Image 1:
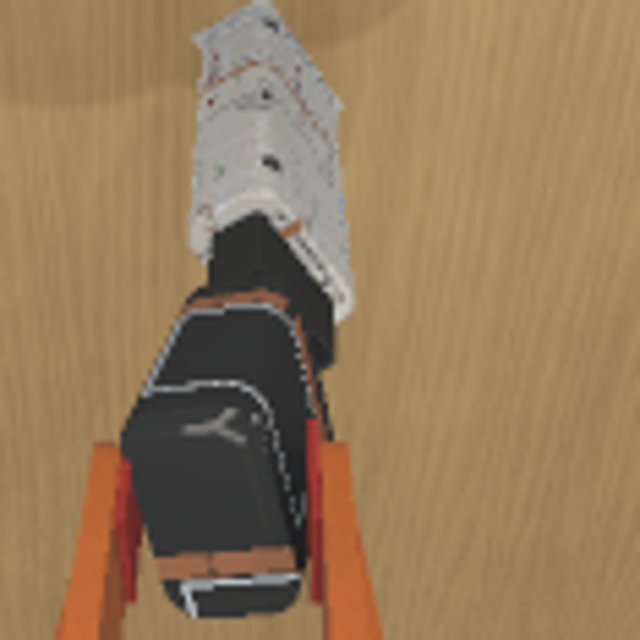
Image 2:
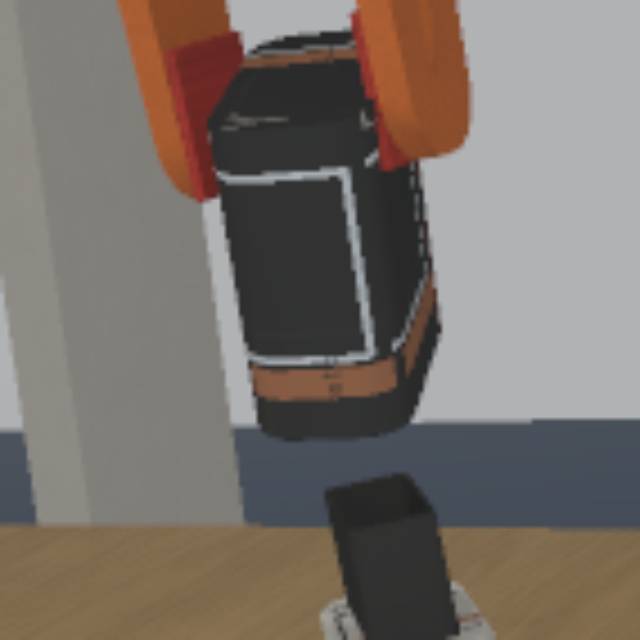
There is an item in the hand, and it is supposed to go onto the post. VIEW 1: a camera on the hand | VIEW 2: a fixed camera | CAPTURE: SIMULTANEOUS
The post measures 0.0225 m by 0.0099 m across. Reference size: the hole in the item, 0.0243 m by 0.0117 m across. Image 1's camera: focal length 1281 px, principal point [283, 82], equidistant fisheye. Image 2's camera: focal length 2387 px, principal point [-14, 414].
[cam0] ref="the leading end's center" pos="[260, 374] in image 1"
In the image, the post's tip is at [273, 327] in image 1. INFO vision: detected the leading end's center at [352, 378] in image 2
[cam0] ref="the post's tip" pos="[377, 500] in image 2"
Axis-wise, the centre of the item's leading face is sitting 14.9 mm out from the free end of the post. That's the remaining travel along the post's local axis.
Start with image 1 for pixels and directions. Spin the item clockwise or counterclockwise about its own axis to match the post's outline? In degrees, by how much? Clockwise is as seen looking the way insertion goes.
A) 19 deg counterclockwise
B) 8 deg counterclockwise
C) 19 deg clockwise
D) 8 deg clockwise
A
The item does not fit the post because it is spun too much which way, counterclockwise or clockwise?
clockwise
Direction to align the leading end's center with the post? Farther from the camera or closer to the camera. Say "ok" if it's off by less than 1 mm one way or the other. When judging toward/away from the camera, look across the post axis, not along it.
farther
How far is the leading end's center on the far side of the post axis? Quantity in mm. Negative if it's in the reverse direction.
-3.7
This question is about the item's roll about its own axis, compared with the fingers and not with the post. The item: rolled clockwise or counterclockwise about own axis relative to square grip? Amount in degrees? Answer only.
counterclockwise, 12 deg
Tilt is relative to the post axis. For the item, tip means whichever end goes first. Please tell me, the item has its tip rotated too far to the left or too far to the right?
Too far to the right.
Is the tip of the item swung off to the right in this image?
Yes.
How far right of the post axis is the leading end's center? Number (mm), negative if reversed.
-2.0
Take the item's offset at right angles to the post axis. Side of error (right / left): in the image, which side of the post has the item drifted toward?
Left
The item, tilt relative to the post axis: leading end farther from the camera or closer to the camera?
farther
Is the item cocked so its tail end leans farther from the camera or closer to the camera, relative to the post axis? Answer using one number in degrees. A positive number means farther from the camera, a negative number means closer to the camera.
-12
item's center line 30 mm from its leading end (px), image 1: [218, 496]
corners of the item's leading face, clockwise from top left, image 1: [177, 286], [296, 270], [339, 457], [226, 469]
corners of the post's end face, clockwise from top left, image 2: [322, 489], [406, 471], [437, 512], [346, 532]
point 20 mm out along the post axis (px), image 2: [340, 327]
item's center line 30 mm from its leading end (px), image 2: [313, 118]
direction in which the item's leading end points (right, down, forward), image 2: [0.20, 0.89, 0.41]
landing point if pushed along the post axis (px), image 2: [380, 509]
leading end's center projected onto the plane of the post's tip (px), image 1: [259, 307]
